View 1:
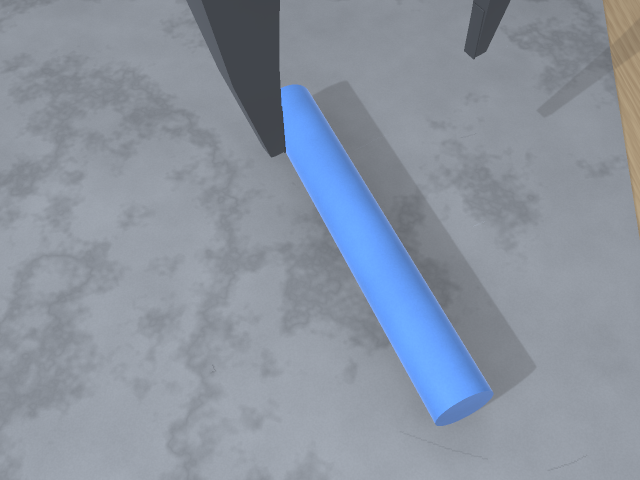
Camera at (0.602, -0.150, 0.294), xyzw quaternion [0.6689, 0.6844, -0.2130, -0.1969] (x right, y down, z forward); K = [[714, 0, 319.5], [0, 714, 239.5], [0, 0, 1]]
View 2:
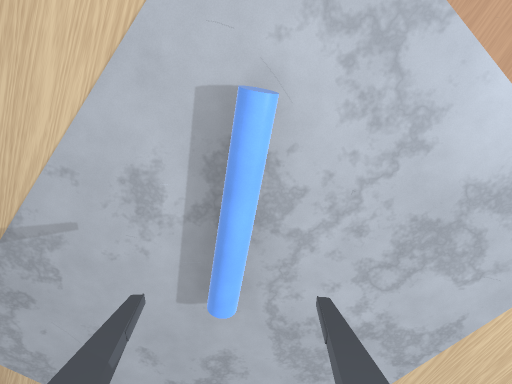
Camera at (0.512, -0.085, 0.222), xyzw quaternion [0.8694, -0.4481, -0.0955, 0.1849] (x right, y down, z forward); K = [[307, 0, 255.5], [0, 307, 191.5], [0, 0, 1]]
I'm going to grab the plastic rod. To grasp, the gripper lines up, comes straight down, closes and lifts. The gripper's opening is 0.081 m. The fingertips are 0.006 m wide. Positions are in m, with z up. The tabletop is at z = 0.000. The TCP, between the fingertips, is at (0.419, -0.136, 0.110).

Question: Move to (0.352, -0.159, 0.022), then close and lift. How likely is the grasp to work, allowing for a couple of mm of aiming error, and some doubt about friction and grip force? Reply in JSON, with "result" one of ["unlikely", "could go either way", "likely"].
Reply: {"result": "unlikely"}
